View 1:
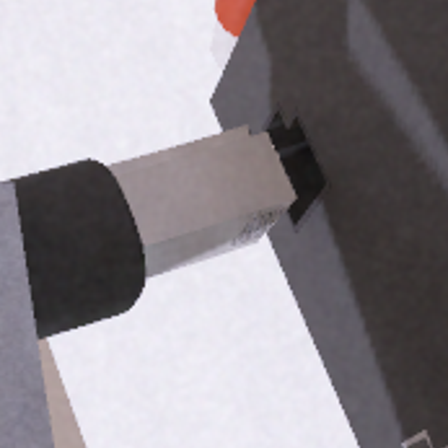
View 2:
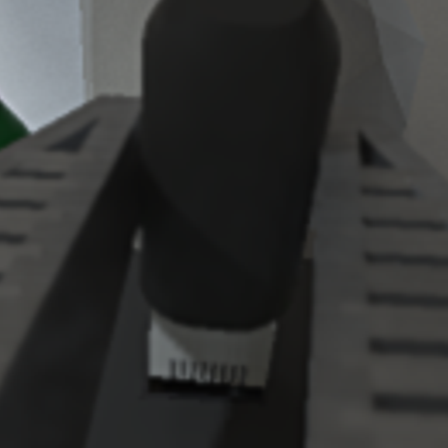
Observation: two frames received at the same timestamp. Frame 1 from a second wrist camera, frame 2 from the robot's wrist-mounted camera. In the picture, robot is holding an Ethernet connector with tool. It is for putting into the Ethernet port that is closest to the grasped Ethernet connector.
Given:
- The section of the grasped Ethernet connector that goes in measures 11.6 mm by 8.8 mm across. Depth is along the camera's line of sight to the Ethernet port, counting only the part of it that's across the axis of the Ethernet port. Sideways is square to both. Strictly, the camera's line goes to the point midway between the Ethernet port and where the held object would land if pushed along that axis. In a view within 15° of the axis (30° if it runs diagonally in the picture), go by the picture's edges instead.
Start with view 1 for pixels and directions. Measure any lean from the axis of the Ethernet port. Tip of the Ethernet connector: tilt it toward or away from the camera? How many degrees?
Toward, 5.2°
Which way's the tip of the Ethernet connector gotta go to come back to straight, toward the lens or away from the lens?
Toward
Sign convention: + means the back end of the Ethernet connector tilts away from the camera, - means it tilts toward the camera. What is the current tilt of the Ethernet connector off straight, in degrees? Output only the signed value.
-5.2
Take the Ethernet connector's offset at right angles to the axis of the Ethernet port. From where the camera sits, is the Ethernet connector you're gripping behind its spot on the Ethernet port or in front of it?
In front
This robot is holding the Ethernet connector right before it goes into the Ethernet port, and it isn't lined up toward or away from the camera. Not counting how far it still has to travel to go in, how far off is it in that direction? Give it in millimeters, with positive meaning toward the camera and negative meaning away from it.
+1 mm
